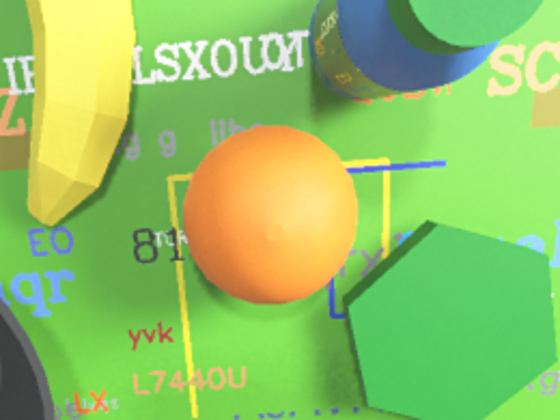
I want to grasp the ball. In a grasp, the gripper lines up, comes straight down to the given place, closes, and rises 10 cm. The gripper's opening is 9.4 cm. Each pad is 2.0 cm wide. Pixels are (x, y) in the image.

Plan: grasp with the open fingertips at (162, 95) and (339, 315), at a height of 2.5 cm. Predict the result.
It's held firmly, and lifts cleanly.
